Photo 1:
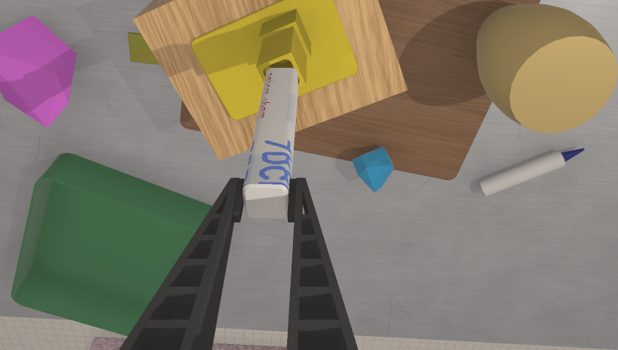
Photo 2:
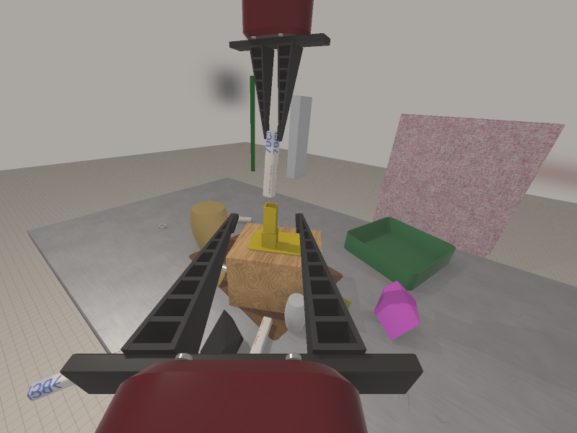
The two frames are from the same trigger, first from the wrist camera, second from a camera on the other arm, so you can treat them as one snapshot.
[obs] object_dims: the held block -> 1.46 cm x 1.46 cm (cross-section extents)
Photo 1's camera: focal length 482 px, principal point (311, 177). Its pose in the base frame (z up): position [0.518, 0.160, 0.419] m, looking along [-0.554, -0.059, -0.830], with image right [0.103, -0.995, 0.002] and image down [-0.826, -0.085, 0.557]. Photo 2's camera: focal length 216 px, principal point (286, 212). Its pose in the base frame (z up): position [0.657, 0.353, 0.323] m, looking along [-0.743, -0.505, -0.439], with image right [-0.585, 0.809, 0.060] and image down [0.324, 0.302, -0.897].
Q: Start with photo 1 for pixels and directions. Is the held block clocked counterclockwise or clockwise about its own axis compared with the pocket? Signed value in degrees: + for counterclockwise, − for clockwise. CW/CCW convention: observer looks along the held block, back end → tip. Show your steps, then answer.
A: Across its tip, its midline runs from (269, 81) to (296, 81)
Matched to the pocket, that would run from (270, 86) to (294, 76)
So it's rolled about 23° clockwise
Answer: -23
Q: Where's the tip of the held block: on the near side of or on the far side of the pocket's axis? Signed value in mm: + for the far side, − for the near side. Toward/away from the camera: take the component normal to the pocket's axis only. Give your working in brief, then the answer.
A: Photo 1: tip at (282, 81), pocket at (281, 76)
Photo 2: tip at (269, 195), pocket at (271, 205)
Let g be the gap along the axis, d the offset away from photo 1's camera, and s the offset to the right in photo 1
s ≈ 0.8 mm
In photo 1 it looks 2.2 mm out along the axis: 0.38 g + 0.93 d = 2.2
In photo 2 it looks 13.5 mm out along the axis: 0.91 g + 0.31 d + 0.27 s = 13.5
Solving: g = 16.0 mm, d = -4.2 mm
Answer: -4.2
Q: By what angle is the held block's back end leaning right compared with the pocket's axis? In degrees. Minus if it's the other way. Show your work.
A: Tip at (282, 81)
50 mm back along its center line: (274, 138)
If it were straight, that would be at (276, 132)
The difference has a component of 0.8 px left
At about 2.59 px/mm, that's 0.8 / 2.59 = 0.3 mm
Its back end leans asin(0.3 / 50) = 0° that way
Answer: 0
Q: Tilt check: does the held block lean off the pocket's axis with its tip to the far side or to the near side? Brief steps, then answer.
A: If it were straight, the held block would be seen about 23° from end-on
It's seen about 26° from end-on
Its back end leans 26 - 23 = 3° to the far side, so its tip points to the near side
Answer: near side
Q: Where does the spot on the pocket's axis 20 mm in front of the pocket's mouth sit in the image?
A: (279, 92)
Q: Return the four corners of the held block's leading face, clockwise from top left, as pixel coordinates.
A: (268, 68), (295, 68), (296, 93), (269, 93)
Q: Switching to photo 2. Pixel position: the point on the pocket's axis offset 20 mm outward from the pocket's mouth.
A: (271, 192)
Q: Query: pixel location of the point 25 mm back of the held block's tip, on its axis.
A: (270, 179)
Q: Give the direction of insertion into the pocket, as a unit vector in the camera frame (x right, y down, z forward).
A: [-0.06, 0.90, 0.44]
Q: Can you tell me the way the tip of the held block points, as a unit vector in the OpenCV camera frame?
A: [-0.10, 0.91, 0.40]
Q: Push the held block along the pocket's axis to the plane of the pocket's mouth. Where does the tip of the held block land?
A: (268, 205)
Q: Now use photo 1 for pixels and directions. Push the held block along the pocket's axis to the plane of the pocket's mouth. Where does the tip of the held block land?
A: (284, 68)
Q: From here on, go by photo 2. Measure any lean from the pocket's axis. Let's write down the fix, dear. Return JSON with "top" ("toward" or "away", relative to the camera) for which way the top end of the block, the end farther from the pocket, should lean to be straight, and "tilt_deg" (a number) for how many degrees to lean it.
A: {"top": "toward", "tilt_deg": 2}
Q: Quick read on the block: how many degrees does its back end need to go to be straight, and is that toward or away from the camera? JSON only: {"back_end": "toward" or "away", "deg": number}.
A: {"back_end": "toward", "deg": 2}
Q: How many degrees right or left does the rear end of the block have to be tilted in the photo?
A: 2° left.
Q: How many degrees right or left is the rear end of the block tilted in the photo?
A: 2° right.
